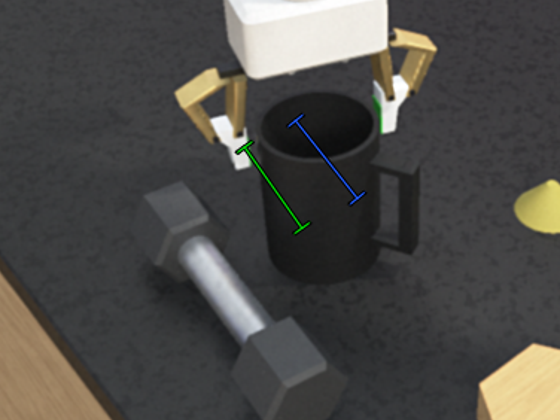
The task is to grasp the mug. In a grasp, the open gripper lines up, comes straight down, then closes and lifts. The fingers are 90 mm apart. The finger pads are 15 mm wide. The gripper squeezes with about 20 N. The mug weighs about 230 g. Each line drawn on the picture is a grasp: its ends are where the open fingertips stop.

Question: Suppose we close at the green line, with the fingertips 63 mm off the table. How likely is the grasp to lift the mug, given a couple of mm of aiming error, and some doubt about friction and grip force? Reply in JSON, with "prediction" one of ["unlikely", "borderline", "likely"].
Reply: {"prediction": "unlikely"}
